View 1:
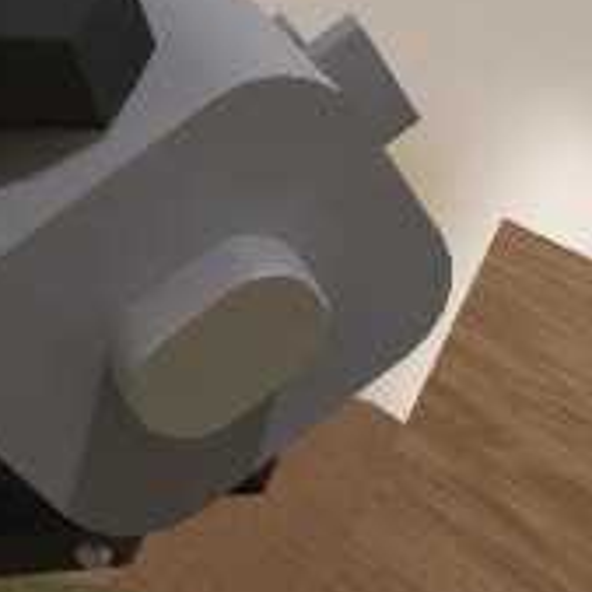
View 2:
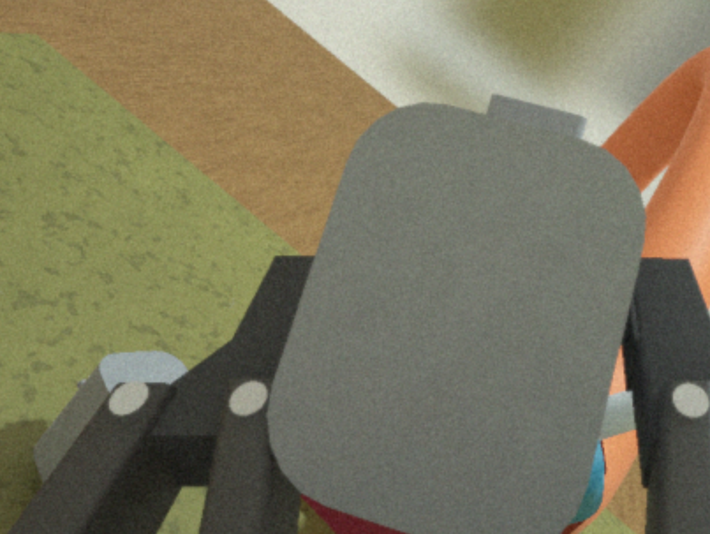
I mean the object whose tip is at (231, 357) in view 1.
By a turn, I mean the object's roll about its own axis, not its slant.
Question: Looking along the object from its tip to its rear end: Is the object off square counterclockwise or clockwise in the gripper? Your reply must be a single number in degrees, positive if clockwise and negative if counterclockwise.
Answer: -15

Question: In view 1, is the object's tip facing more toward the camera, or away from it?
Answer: Toward
